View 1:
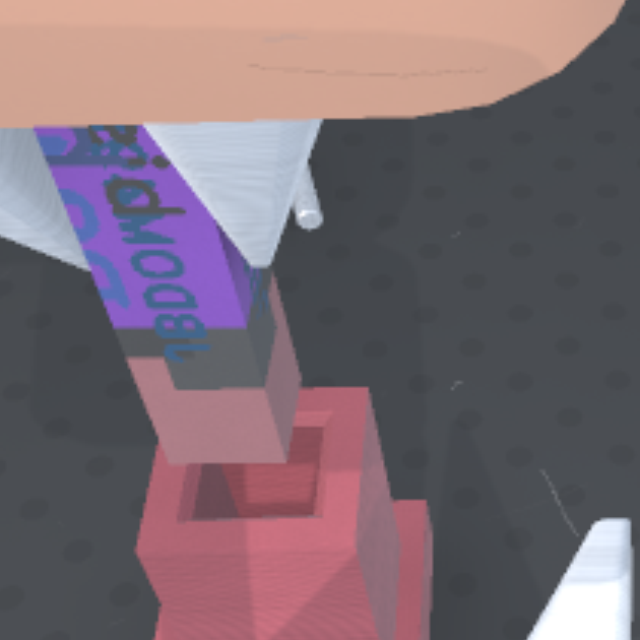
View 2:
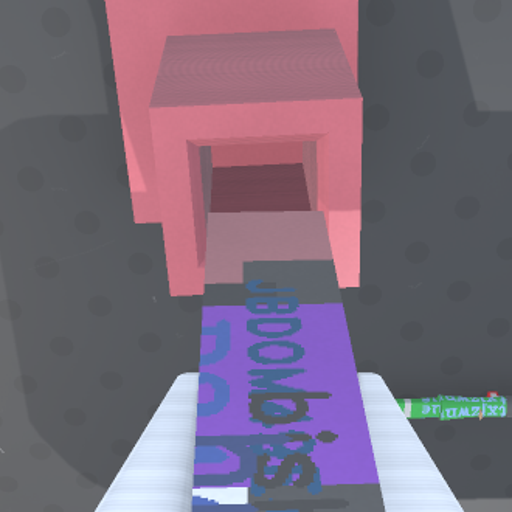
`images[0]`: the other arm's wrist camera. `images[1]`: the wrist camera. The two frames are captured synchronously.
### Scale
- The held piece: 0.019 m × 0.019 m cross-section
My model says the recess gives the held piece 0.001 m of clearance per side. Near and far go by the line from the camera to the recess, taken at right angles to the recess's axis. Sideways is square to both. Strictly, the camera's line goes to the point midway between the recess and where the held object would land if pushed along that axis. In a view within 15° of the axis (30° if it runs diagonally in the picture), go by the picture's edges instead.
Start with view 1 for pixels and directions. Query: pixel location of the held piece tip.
(237, 421)
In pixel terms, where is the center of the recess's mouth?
(257, 464)
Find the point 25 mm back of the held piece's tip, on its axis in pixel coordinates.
(201, 313)
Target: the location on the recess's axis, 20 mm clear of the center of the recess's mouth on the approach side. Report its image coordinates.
(233, 388)
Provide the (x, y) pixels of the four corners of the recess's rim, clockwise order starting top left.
(205, 422), (322, 418), (312, 508), (189, 512)
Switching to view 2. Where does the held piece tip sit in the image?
(266, 262)
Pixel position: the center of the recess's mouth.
(260, 203)
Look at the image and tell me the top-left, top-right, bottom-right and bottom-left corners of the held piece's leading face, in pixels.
(208, 211), (323, 209), (320, 309), (212, 312)
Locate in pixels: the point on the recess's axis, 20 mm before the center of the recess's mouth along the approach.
(263, 251)
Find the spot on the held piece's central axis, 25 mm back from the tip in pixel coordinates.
(271, 339)
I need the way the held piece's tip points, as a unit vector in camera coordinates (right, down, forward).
[-0.04, -0.55, 0.83]
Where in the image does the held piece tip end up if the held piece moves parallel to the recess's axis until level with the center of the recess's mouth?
(263, 223)
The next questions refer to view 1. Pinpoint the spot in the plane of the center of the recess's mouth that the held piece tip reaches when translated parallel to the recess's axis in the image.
(257, 481)
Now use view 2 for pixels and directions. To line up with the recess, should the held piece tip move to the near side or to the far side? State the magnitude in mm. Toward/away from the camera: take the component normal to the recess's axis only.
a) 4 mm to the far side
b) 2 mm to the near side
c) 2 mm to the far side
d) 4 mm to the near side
d
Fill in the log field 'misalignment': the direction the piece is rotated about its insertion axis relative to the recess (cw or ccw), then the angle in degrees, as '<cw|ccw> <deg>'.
cw 2
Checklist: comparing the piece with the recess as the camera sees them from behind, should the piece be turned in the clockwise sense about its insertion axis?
No
